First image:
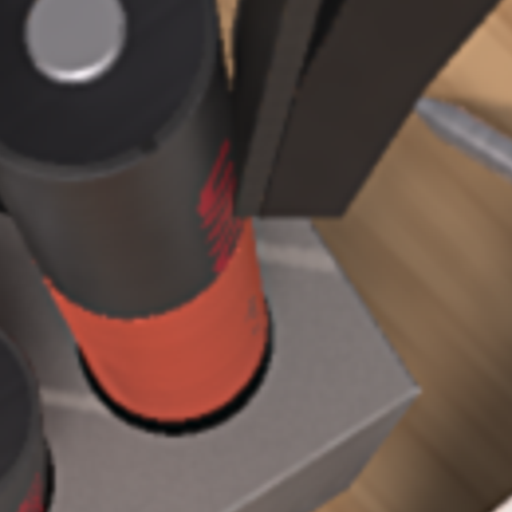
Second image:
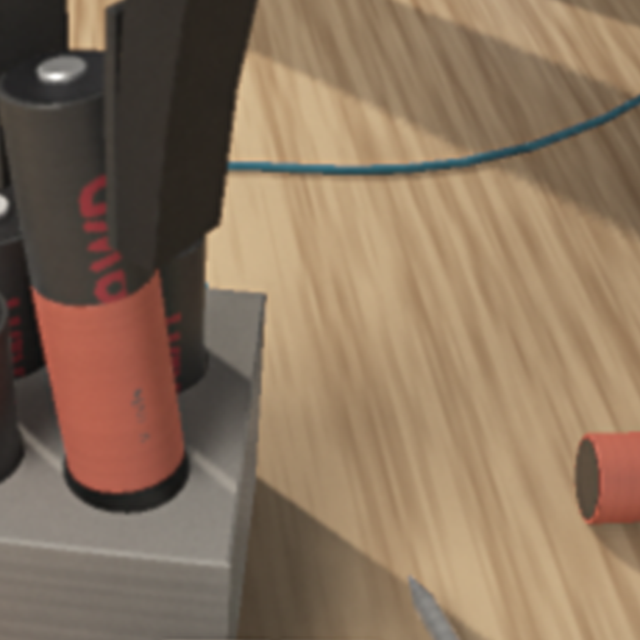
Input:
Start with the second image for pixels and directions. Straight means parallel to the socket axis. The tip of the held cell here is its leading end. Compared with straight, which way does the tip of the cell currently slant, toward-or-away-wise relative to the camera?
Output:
Toward the camera

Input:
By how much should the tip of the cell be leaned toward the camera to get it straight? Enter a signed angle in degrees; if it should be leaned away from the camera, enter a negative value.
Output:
-6°

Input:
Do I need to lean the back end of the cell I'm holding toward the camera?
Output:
Yes.

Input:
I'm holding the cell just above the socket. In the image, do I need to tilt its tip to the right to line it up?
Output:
No

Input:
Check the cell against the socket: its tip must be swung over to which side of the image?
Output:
Left

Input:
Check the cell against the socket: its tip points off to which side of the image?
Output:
Right
